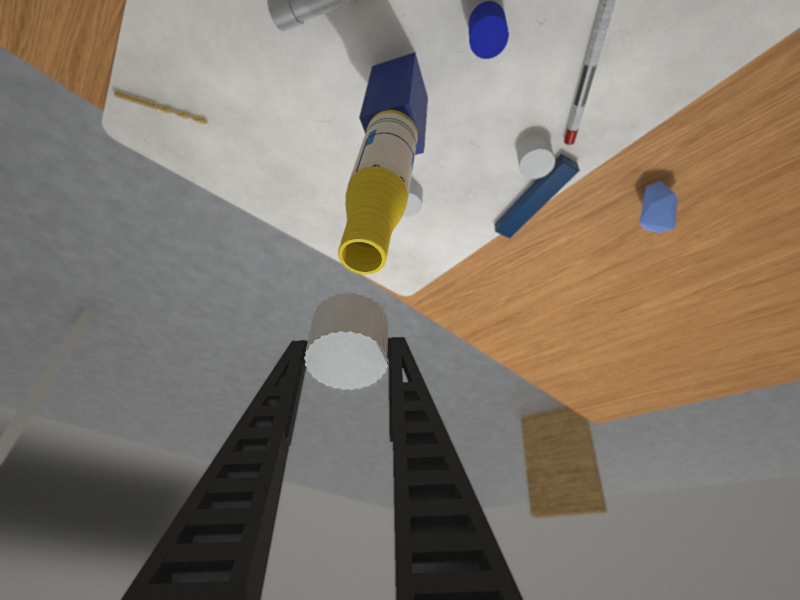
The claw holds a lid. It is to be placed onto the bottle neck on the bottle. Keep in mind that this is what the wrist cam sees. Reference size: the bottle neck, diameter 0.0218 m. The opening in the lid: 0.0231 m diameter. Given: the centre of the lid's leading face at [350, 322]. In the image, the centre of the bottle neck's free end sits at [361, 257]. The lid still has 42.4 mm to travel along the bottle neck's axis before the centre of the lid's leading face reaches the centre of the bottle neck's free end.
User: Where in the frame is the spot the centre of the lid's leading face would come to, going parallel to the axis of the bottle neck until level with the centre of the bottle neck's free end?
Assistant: [368, 246]

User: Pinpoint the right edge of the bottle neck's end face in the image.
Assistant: [384, 263]

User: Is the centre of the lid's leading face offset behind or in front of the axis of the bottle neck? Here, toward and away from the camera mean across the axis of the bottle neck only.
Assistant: in front

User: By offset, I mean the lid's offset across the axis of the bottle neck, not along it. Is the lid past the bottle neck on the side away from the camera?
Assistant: No

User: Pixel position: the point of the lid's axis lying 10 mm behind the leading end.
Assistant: [348, 341]

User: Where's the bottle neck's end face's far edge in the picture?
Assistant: [358, 273]

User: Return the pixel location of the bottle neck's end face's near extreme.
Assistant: [366, 240]

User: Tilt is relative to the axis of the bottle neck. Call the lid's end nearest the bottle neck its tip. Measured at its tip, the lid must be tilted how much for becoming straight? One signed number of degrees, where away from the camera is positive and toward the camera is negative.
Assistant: -11.8°

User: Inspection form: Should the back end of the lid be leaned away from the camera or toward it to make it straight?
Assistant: The back end should be leaned 11.8° away from the camera.

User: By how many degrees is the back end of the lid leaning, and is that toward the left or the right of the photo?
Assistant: 5.1°, toward the right.

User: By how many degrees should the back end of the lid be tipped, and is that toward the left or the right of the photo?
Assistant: 5.1°, toward the left.

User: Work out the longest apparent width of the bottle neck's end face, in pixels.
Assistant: 47 px

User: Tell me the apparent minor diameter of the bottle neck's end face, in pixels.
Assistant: 34 px

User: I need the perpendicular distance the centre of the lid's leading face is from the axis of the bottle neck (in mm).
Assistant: 7.2 mm

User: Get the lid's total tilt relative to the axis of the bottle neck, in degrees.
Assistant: 12.9°
